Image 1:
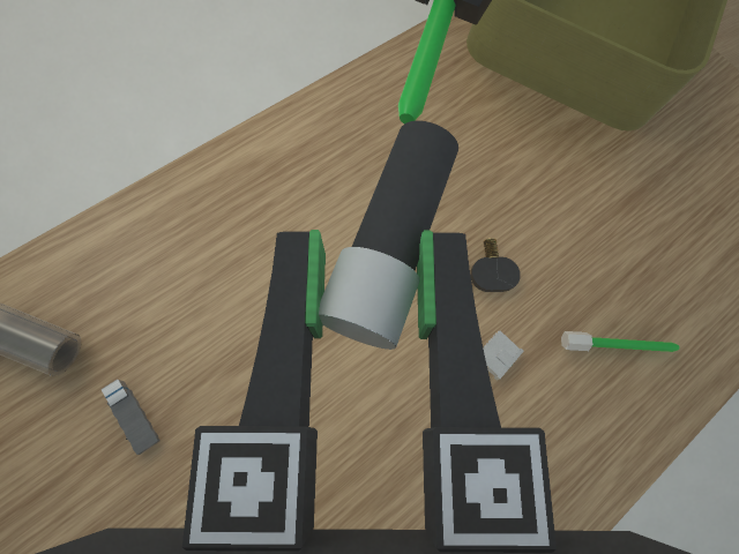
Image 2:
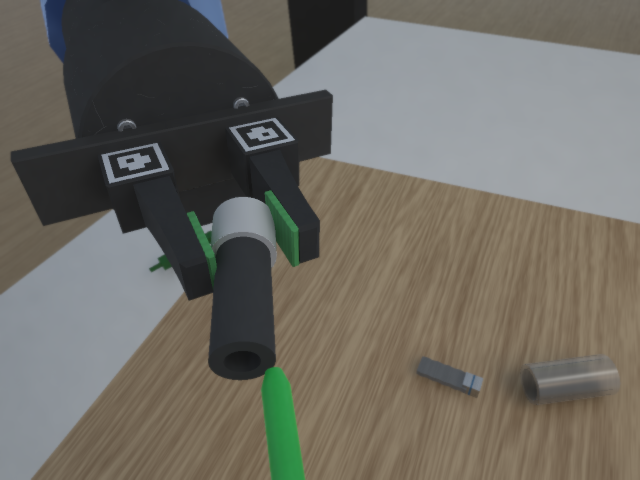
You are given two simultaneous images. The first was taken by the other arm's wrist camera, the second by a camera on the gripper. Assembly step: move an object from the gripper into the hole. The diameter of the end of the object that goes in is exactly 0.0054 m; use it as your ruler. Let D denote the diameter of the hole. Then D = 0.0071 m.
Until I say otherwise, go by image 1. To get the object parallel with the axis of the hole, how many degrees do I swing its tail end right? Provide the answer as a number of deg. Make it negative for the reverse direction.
+3
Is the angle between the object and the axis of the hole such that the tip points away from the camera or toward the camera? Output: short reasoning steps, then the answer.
Tip at x=406, y=119
30 mm back along its center line: x=437, y=25
If it were straight, that would be at x=449, y=14
The difference has a component of 14.1 px away from the camera
At about 3.45 px/mm, that's 14.1 / 3.45 = 4.1 mm
Its tail end leans asin(4.1 / 30) = 8° that way, so its tip points toward the camera
Answer: Toward
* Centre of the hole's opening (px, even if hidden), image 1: x=428, y=141
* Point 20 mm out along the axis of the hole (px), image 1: x=456, y=67
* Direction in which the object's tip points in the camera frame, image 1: [-0.27, 0.86, -0.43]
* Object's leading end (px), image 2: x=273, y=371
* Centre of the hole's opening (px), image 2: x=242, y=361
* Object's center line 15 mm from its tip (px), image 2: x=284, y=454
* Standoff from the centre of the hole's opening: 3.1 mm
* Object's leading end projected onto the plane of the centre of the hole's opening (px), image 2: x=272, y=356
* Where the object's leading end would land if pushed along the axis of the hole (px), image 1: x=401, y=131
